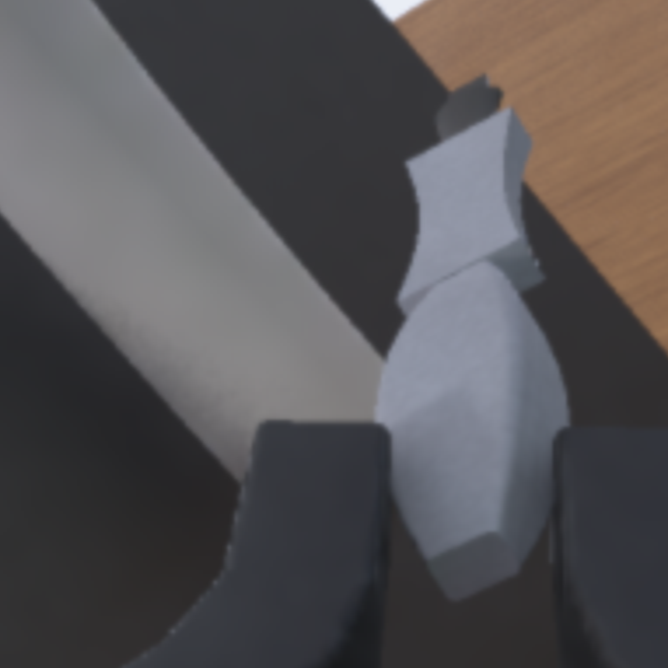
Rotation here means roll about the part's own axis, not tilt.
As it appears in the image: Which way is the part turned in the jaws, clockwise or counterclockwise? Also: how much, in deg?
counterclockwise, 30 degrees

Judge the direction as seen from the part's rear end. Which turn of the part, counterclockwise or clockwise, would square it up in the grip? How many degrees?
clockwise, 30 degrees
